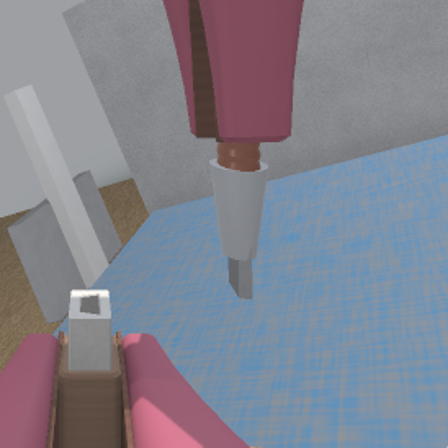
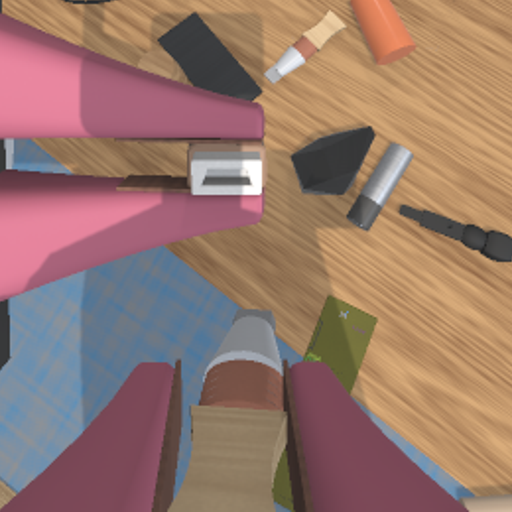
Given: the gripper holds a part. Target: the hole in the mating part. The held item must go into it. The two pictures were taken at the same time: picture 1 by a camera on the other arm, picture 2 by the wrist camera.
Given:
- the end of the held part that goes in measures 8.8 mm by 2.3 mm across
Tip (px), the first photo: [239, 289]
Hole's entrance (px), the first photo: [89, 303]
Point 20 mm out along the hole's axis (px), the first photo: [89, 190]
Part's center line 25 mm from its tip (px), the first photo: [238, 159]
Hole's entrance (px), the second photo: [226, 177]
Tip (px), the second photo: [254, 314]
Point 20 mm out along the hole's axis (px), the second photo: [226, 208]
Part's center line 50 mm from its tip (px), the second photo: [227, 498]
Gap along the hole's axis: 1 mm
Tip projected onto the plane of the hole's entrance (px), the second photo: [254, 313]
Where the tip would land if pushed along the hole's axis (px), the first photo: [239, 293]
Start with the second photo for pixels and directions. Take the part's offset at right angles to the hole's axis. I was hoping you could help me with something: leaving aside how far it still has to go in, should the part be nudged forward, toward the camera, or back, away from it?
forward
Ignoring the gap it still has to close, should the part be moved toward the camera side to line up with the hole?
Yes
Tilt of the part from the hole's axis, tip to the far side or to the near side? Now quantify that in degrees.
Far side, 0.7°
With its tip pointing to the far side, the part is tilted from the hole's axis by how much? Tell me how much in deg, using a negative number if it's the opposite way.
0.7
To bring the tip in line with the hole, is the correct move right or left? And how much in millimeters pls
Left, 4 mm
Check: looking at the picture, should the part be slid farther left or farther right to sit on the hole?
Farther left
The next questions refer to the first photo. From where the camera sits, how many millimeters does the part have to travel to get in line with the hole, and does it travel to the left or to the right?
28 mm, to the left
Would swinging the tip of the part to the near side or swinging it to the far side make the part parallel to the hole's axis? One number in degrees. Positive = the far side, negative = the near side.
-6.4
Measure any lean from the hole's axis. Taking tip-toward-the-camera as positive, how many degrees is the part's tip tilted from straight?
-6.4 degrees
